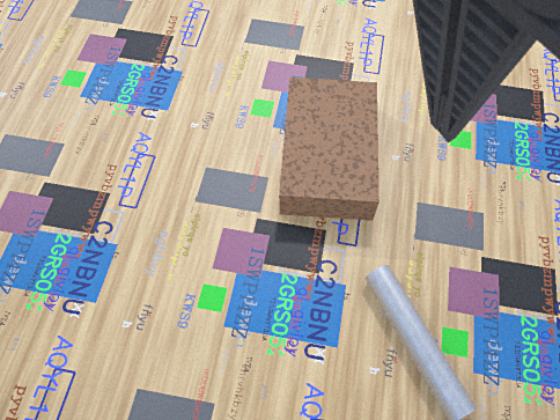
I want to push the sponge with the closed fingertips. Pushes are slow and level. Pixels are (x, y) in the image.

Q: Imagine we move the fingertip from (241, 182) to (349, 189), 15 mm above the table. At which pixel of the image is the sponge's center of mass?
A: (329, 146)

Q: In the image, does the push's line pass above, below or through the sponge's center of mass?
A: Below it

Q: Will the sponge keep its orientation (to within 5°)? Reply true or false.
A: false
